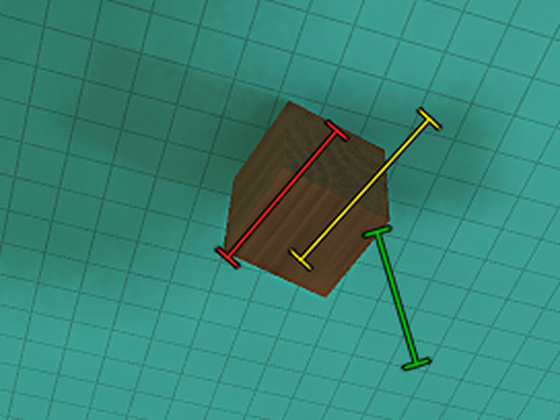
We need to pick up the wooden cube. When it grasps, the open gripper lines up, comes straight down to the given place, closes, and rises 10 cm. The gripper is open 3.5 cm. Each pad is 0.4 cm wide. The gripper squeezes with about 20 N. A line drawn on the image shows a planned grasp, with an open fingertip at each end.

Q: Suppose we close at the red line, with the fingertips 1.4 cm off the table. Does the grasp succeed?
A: Yes.
